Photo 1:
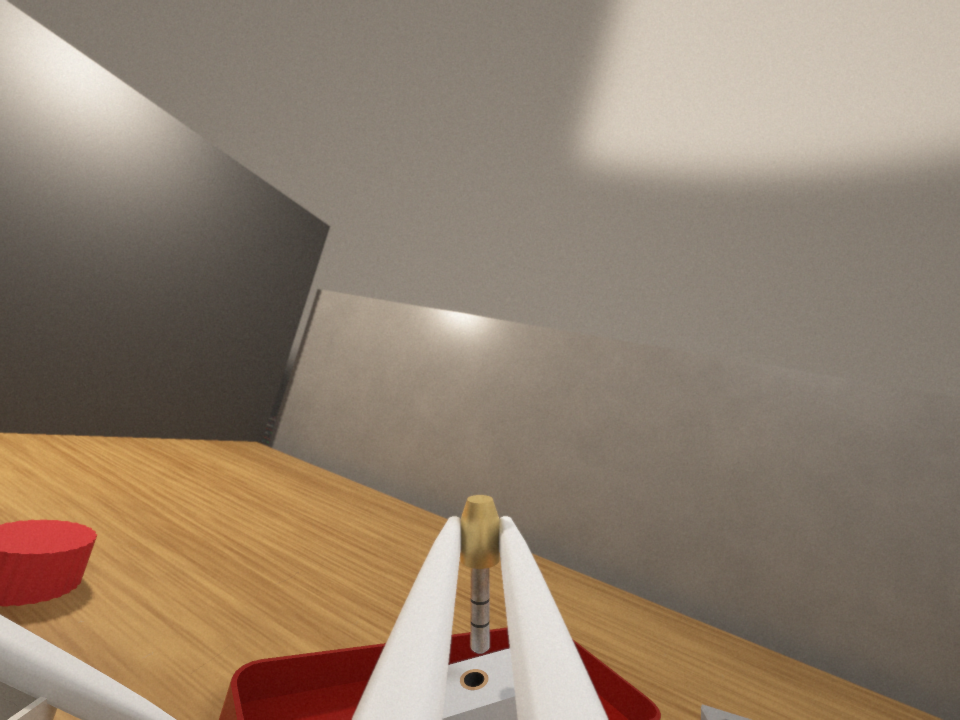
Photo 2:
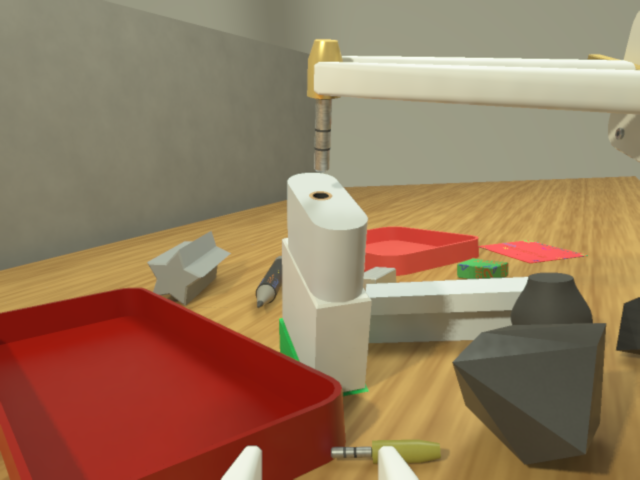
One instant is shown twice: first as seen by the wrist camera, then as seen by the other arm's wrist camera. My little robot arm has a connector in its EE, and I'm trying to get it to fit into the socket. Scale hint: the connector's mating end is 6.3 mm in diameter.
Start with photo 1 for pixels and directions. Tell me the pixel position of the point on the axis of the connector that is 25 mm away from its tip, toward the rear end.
[480, 574]
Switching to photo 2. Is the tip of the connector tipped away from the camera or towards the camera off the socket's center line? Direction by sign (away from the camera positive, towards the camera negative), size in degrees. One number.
-3.6
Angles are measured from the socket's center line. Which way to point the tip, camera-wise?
Away from the camera.
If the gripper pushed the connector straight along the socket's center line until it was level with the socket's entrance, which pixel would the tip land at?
[320, 193]
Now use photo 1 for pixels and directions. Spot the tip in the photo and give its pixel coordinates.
[480, 649]
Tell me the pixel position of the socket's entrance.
[474, 679]
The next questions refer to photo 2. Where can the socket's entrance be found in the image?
[320, 195]
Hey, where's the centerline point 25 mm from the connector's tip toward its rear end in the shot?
[323, 108]
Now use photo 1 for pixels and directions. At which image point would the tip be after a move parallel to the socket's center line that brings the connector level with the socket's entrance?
[481, 678]
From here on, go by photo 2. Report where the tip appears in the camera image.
[321, 170]
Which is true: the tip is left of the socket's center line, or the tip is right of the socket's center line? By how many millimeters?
0.0 mm
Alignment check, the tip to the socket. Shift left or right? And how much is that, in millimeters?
0.0 mm
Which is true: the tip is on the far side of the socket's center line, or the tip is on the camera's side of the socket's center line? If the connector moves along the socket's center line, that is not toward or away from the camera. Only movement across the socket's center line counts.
far side
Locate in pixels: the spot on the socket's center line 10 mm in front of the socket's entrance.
[321, 172]
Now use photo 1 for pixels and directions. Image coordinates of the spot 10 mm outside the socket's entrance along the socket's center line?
[472, 649]
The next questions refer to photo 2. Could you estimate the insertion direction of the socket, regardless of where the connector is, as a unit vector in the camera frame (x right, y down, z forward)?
[-0.02, 0.88, 0.47]
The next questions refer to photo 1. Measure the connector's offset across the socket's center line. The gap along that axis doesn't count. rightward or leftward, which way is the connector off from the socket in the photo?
rightward
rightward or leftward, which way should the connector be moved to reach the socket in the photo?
leftward
